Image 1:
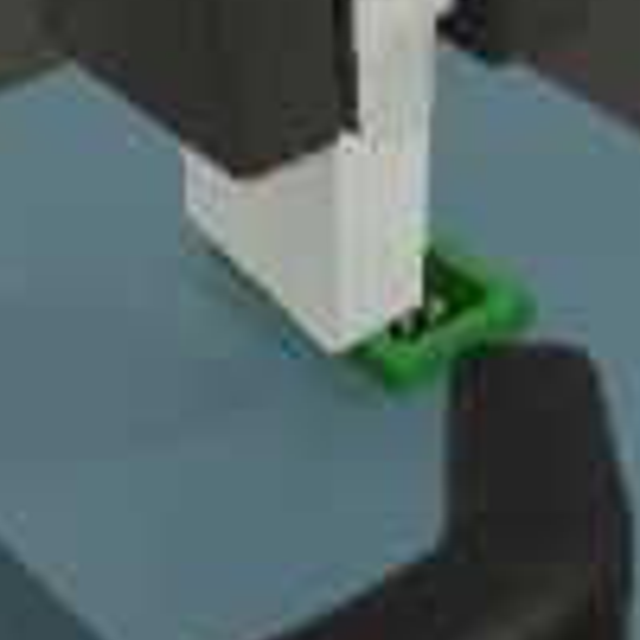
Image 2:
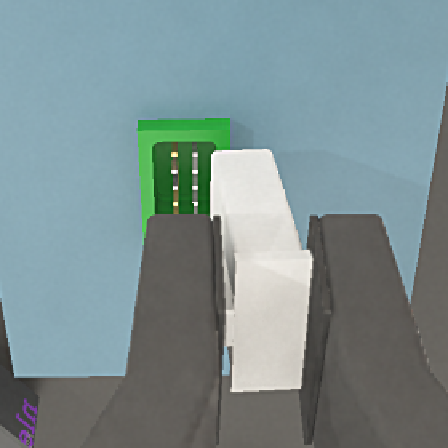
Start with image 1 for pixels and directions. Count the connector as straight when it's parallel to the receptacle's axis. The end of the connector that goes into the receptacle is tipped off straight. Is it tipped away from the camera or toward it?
away

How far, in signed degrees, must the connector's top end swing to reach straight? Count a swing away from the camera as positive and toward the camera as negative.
+10°

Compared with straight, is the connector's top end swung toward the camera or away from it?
The top end is swung toward the camera.

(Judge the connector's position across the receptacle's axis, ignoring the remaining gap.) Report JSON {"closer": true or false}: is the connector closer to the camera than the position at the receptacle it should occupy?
{"closer": true}

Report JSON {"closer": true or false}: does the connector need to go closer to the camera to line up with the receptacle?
{"closer": false}

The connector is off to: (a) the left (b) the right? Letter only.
a

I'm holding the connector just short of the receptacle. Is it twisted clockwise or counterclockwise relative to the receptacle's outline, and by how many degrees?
Clockwise, 2 degrees.

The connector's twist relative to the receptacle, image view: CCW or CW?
CW

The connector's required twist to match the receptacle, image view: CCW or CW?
CCW
